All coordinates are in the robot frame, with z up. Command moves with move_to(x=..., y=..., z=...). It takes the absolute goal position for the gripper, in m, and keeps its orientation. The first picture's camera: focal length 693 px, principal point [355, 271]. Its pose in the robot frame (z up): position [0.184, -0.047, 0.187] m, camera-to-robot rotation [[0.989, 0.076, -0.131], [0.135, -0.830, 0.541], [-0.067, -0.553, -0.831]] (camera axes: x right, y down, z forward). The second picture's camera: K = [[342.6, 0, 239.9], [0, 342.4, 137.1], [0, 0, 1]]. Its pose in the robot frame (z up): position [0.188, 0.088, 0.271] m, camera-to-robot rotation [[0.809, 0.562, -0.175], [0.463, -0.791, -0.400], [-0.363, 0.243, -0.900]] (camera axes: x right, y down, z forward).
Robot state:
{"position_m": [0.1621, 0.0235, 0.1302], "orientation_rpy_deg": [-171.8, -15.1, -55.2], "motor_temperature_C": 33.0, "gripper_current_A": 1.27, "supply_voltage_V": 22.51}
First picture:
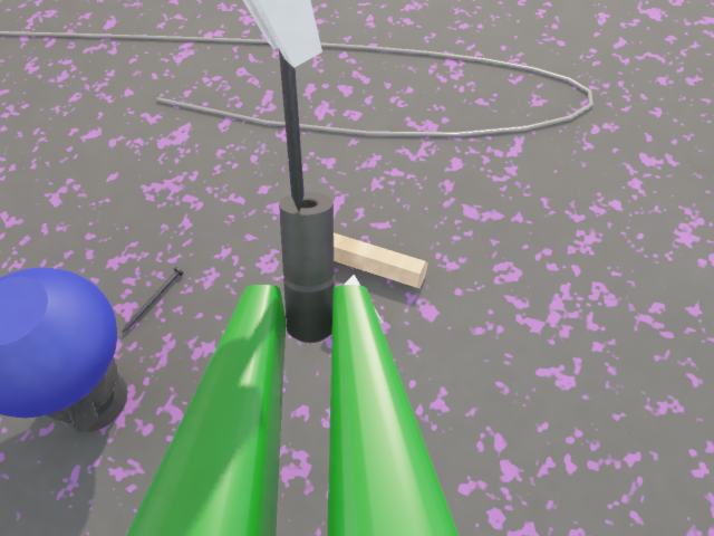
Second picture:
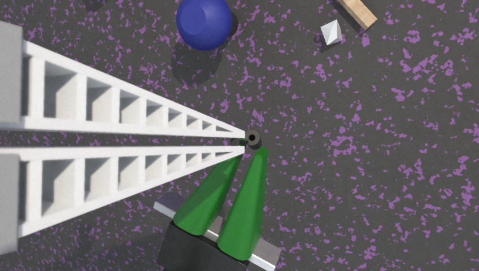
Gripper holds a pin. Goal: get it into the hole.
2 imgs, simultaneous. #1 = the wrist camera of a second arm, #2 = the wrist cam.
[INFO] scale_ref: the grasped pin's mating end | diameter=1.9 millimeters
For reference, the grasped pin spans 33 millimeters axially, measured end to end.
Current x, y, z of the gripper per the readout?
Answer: [0.1621, 0.0235, 0.1302]
